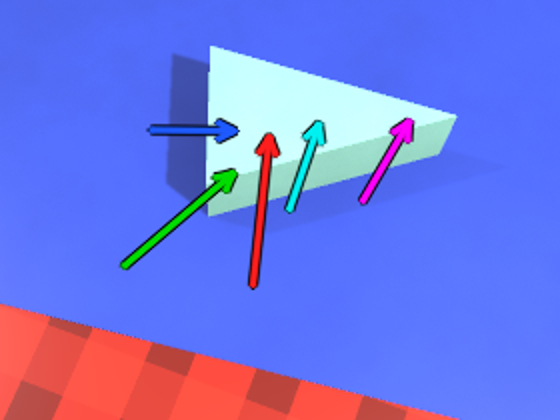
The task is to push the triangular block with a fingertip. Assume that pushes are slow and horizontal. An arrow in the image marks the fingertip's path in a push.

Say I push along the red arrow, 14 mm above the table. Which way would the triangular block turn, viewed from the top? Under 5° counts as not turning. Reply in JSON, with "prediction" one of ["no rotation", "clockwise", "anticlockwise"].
{"prediction": "clockwise"}
